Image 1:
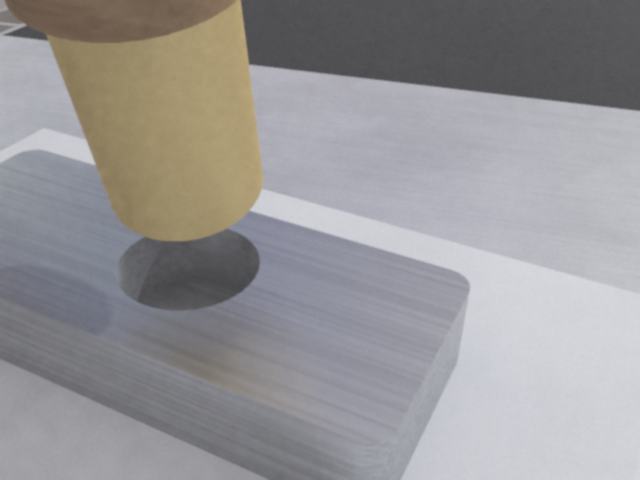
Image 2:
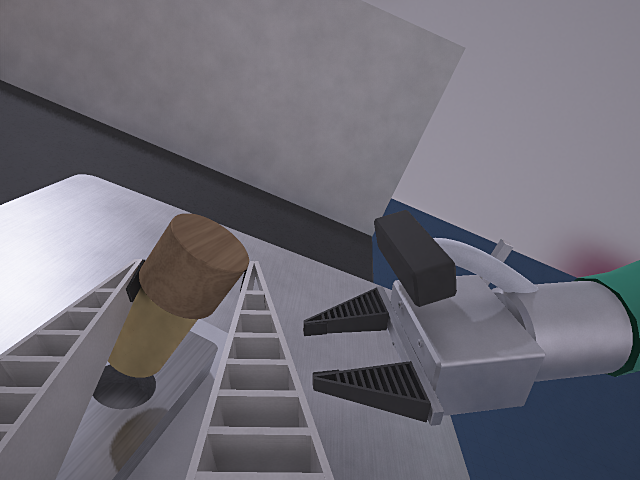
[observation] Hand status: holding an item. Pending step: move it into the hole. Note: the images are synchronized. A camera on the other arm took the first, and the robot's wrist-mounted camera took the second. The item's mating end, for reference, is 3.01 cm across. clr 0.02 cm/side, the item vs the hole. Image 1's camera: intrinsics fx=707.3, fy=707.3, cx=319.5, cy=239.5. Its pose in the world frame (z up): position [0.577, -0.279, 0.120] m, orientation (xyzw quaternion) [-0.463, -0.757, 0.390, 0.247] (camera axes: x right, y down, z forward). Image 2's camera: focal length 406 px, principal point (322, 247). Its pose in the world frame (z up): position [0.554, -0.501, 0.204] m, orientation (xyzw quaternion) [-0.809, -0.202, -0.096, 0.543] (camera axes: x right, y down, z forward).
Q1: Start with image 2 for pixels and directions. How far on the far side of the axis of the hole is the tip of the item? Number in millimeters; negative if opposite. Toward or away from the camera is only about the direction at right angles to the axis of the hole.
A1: 1.7
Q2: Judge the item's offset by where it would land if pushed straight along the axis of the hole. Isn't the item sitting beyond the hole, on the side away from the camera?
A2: Yes
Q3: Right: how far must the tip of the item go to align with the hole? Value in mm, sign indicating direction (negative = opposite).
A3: -1.1
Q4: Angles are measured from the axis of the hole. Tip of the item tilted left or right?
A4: Left
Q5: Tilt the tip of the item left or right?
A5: Right
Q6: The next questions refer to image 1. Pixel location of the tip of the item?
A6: (186, 182)
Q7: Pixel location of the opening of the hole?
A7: (188, 263)
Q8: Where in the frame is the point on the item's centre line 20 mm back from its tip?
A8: (166, 101)
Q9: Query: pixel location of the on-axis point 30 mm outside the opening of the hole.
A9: (174, 137)
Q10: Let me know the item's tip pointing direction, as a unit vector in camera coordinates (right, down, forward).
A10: [0.03, 0.64, 0.76]
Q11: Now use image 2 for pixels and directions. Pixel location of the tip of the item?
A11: (135, 351)
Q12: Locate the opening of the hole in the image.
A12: (124, 384)
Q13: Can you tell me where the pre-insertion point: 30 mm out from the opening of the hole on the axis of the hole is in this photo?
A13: (135, 339)
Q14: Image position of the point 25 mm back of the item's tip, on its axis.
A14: (159, 317)
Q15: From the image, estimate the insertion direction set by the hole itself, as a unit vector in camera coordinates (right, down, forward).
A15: [-0.37, 0.84, 0.39]
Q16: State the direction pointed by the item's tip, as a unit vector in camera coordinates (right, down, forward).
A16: [-0.60, 0.73, 0.32]
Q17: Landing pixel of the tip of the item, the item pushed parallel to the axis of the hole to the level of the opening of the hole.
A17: (127, 381)
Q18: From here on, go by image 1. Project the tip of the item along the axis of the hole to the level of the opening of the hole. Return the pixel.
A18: (196, 267)
